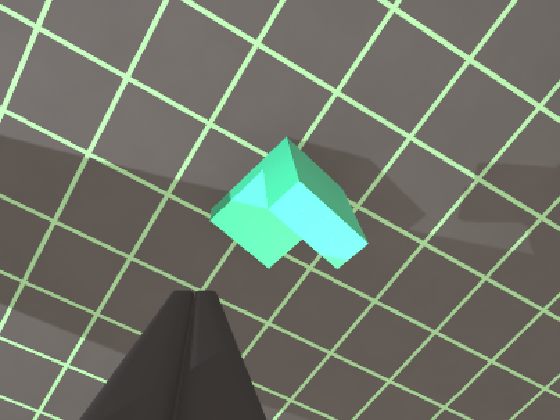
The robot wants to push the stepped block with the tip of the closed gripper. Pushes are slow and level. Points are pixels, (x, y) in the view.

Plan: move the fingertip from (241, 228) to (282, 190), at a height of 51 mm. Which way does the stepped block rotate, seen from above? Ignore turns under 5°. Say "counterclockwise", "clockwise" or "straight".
clockwise
